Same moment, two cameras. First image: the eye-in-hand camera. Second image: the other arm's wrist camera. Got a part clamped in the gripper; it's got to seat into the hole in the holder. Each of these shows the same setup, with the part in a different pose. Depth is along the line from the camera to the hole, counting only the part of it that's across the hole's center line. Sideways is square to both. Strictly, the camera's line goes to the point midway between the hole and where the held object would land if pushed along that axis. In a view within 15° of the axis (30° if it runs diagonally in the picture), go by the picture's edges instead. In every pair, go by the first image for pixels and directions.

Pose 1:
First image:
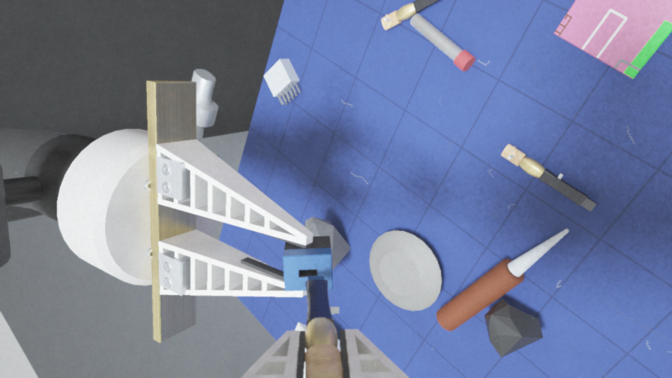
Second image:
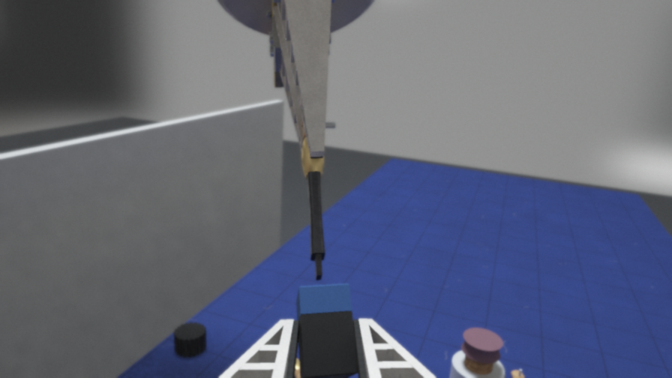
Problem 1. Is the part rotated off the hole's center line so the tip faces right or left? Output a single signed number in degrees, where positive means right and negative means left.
-2
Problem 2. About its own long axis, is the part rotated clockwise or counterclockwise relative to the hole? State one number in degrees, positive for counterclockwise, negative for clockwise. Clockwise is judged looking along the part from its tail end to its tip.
-1
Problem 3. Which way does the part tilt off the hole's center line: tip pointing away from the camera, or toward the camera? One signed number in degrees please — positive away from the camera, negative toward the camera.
-1
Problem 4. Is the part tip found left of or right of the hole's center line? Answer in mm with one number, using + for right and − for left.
+2.9
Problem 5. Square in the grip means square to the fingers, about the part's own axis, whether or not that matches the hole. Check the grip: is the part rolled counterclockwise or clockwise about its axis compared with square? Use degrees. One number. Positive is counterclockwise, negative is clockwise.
0
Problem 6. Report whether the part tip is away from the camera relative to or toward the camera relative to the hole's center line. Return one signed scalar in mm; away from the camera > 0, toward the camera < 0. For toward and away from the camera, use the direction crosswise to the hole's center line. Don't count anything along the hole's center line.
-0.2
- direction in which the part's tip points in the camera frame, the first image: [-0.08, -0.22, 0.97]

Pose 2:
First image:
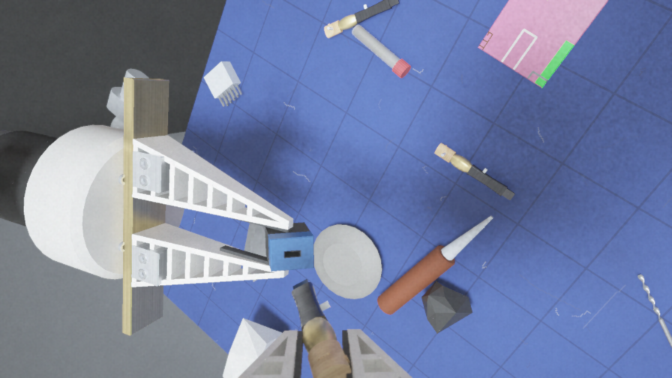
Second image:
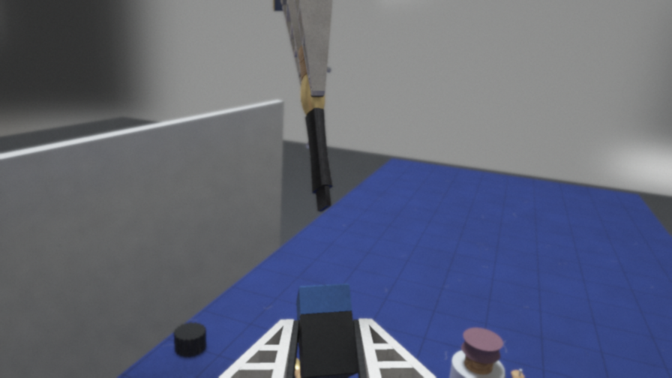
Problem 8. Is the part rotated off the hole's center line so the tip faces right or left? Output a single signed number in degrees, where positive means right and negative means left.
+2
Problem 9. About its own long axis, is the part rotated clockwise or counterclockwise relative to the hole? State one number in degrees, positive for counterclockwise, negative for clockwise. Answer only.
+25
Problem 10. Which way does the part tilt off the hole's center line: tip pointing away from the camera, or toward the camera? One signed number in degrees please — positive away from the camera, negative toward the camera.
+2
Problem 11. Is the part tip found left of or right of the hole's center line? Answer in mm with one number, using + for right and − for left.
-2.0
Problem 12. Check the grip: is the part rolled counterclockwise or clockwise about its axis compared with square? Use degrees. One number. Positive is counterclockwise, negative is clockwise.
+25
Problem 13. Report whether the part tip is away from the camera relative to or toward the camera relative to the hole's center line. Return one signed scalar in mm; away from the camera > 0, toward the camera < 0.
+2.4
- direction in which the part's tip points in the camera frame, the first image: [-0.20, -0.16, 0.97]

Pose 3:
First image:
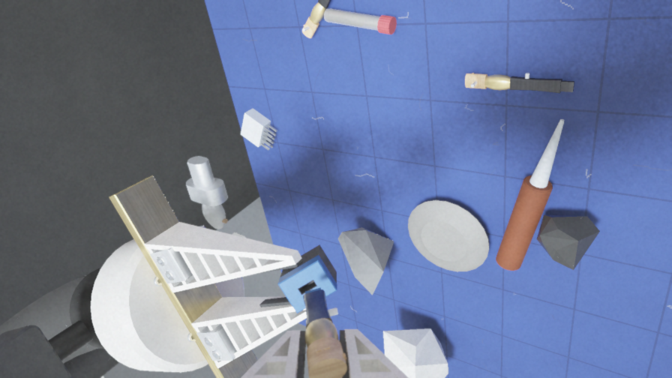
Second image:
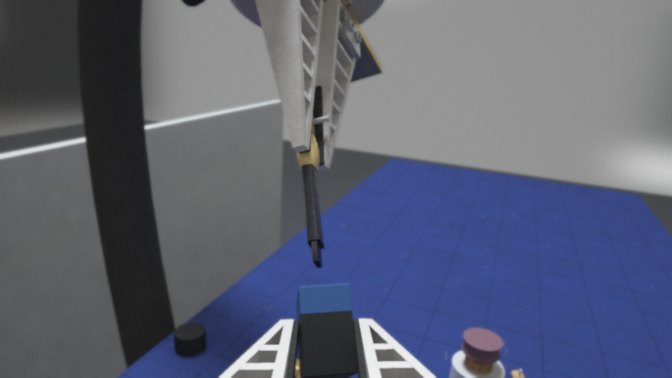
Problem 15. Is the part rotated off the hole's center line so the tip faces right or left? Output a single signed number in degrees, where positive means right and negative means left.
-5
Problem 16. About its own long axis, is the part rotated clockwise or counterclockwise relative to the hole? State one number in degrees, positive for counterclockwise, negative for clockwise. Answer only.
-17
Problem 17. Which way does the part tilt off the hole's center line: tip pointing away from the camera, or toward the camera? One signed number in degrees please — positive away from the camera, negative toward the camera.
+4
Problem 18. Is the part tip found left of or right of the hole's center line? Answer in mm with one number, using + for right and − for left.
+2.5
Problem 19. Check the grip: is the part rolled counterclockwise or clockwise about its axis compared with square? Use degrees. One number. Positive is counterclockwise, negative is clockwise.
+14
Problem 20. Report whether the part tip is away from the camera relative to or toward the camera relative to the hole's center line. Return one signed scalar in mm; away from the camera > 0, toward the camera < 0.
-2.1
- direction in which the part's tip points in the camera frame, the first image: [-0.10, -0.09, 0.99]
